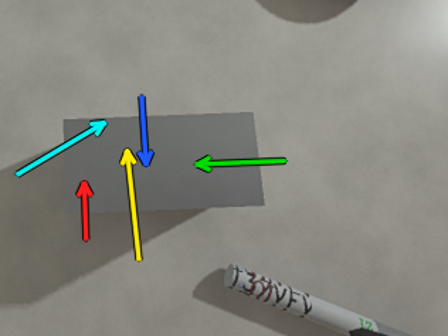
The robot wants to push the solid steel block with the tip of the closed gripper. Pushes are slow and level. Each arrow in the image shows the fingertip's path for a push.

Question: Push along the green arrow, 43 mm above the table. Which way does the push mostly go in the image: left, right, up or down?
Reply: left

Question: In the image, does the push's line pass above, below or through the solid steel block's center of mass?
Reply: Through it

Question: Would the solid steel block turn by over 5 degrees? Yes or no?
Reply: No
